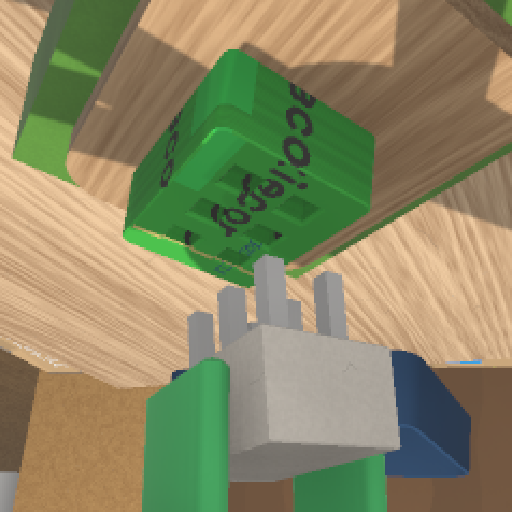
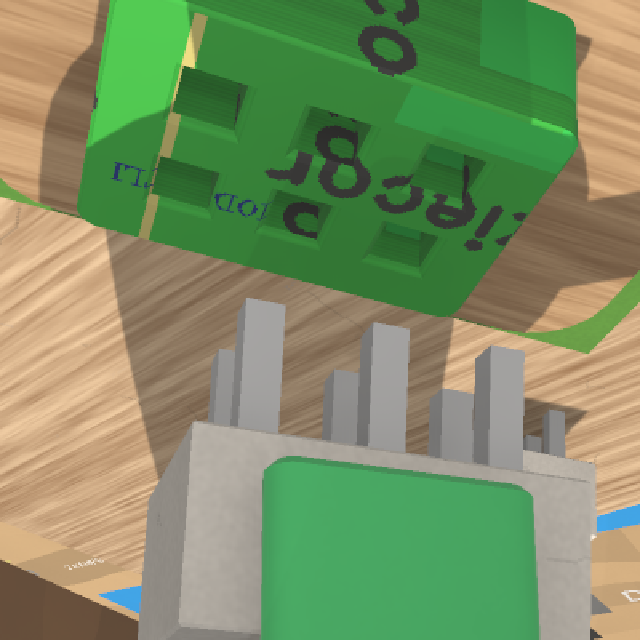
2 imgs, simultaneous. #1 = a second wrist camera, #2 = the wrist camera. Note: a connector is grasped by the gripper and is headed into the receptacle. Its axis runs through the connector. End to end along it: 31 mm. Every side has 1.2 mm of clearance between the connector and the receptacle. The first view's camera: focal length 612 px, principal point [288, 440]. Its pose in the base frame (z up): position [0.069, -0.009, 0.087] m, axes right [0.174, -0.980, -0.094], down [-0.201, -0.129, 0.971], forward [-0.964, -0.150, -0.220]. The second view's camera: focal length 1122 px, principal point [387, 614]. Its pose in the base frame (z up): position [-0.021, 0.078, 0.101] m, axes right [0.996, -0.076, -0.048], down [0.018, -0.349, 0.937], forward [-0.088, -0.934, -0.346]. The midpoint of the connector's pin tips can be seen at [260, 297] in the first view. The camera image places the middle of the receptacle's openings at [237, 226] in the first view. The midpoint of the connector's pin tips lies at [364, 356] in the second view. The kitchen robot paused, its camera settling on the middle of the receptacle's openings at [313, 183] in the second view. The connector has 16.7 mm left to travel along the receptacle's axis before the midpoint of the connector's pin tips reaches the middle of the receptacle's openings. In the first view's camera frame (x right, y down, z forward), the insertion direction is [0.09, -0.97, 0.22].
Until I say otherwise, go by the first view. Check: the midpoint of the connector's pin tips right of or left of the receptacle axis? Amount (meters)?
0.006 m right
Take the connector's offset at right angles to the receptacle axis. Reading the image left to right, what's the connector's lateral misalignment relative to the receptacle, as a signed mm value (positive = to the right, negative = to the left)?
+6 mm
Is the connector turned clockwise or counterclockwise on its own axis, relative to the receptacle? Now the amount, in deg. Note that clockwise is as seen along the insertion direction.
0 deg
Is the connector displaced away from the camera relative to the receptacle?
No
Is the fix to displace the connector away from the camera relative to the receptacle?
Yes
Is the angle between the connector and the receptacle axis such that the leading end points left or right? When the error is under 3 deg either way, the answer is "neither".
left
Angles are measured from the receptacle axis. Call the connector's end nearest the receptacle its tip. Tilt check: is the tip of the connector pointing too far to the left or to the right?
left
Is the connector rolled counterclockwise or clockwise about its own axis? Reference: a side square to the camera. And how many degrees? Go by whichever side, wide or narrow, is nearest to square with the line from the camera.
34 deg clockwise
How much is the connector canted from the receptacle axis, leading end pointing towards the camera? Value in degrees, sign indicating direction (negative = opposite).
1
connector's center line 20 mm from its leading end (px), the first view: [267, 404]
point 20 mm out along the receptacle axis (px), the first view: [225, 321]
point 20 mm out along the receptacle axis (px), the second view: [299, 354]
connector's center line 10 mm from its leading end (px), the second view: [360, 452]
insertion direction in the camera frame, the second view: [0.05, -0.94, 0.35]
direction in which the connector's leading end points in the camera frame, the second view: [0.04, -0.98, 0.18]
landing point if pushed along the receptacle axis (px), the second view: [373, 220]
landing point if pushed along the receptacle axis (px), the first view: [269, 215]
